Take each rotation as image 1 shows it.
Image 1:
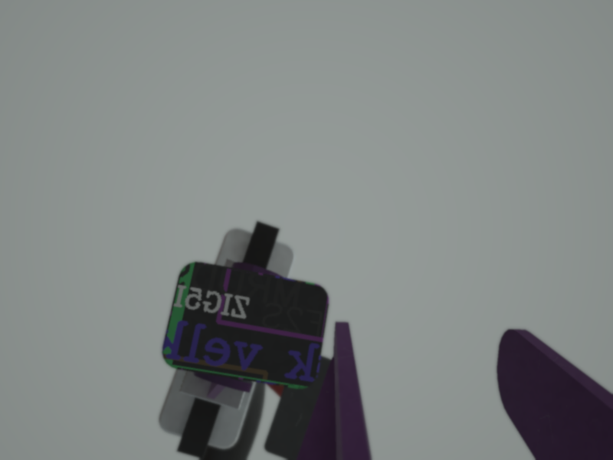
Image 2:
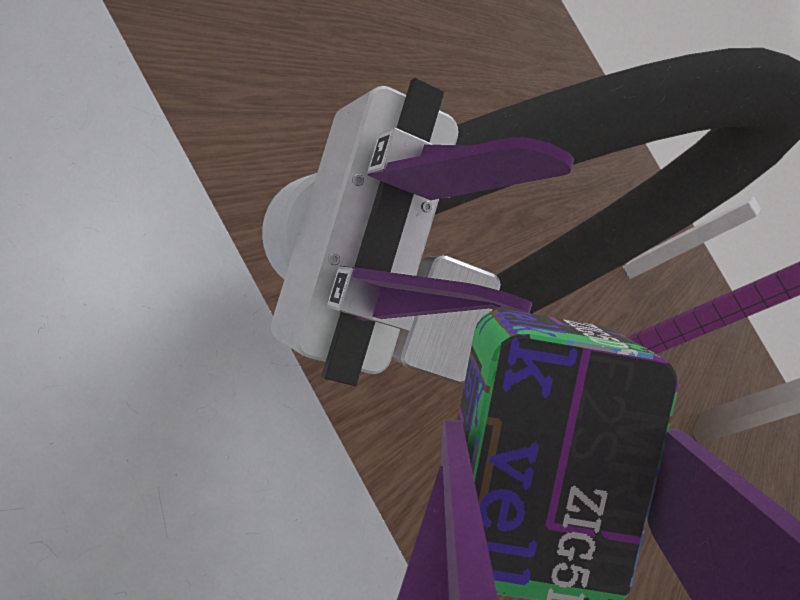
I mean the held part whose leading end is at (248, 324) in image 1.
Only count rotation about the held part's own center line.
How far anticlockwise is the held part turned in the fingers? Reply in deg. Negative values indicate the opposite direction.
+8

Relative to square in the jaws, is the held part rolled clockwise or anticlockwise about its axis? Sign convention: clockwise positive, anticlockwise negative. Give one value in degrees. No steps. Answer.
-8
